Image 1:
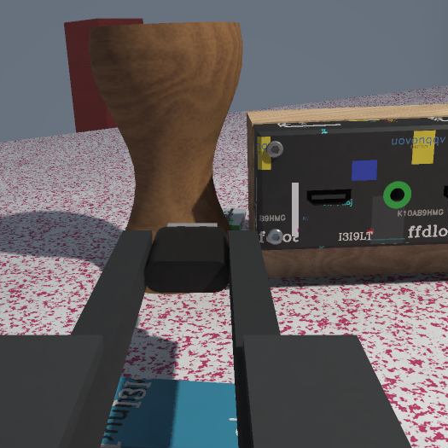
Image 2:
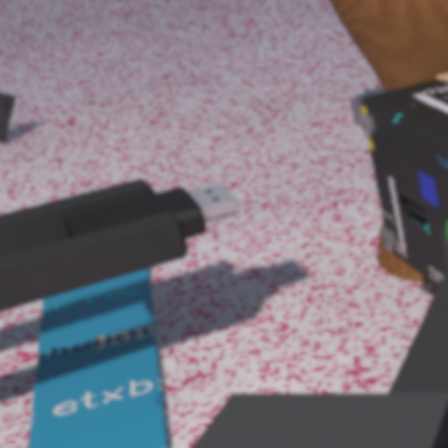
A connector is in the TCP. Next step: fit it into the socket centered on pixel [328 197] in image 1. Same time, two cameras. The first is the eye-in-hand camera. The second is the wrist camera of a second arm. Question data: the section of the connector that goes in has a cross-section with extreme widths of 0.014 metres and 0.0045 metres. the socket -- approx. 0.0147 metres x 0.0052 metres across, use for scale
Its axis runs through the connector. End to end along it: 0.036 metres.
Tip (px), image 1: (192, 230)
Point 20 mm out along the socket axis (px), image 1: (341, 213)
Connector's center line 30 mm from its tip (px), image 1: (188, 267)
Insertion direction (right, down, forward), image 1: [0.00, -0.32, 0.95]
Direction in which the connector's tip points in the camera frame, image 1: [0.00, -0.32, 0.95]
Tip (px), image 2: (231, 199)
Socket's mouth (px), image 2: (413, 211)
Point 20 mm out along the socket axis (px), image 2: (329, 237)
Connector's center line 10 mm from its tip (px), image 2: (190, 210)
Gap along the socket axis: 29.2 mm
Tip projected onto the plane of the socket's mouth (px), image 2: (344, 167)
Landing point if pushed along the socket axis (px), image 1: (195, 204)
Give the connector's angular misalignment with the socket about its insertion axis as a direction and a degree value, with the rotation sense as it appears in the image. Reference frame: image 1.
clockwise 2.2 deg
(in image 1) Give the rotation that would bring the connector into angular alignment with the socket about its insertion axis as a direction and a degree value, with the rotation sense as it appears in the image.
anticlockwise 2.2 deg
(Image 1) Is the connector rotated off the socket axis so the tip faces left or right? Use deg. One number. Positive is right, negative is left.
0.0
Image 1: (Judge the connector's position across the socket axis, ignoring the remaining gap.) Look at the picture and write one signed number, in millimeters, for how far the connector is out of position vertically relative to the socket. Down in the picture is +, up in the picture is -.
+2.4 mm
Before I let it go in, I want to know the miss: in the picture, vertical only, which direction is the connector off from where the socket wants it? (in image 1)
Down
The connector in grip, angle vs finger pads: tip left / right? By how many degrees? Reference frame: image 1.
0.0 degrees
